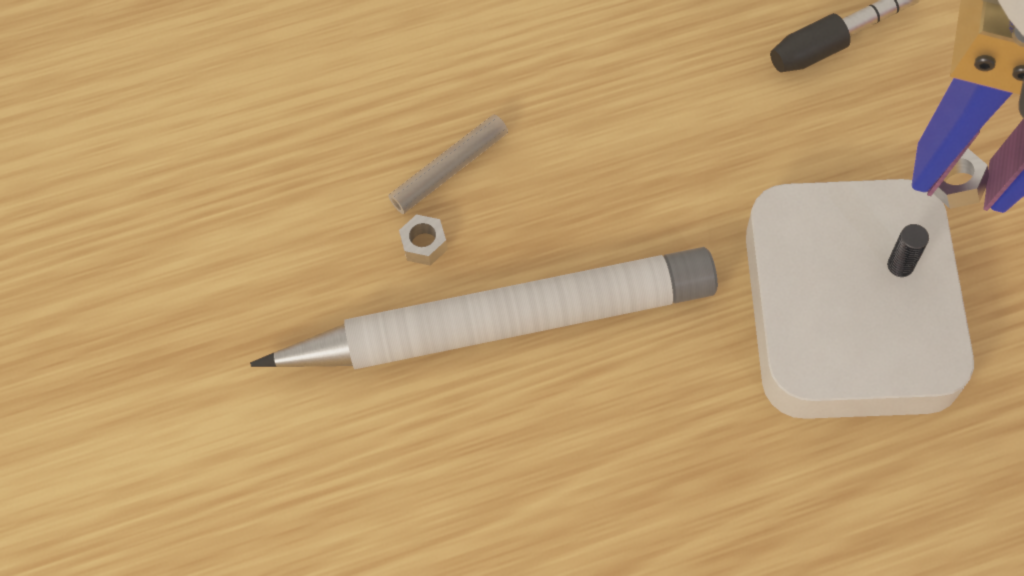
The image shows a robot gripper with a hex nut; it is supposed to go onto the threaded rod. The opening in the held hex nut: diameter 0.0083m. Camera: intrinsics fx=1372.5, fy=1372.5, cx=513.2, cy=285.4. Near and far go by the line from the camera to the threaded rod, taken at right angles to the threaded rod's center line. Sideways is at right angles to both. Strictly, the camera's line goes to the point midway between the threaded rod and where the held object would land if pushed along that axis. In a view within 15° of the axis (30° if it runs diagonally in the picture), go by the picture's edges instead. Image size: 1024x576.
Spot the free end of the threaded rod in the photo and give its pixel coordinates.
(915, 235)
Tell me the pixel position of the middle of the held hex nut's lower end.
(960, 186)
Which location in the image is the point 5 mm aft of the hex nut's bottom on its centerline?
(958, 175)
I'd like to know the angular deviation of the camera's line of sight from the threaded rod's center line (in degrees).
31 degrees
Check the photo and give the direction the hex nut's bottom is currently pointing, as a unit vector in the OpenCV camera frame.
[0.37, 0.50, 0.79]
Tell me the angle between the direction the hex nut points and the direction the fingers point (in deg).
27 degrees
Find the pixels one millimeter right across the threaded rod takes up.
3.7
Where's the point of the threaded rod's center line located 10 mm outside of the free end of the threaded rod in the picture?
(923, 218)
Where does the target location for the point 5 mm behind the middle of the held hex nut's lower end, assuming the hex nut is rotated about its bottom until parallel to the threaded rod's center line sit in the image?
(965, 176)
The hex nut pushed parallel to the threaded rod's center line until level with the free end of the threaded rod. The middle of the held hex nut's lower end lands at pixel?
(936, 232)
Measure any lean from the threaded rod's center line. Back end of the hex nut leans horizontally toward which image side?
Left
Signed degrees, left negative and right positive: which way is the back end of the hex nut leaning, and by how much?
-20°
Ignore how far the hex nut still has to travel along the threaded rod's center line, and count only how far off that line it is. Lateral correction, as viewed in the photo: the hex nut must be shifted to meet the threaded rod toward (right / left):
Left
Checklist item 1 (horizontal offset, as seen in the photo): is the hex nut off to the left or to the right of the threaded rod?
Right
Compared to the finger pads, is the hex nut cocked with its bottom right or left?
Right
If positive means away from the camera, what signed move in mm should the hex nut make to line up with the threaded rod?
-3.8 mm
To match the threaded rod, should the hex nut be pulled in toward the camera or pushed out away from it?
Pulled in
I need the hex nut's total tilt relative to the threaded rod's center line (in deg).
21 degrees
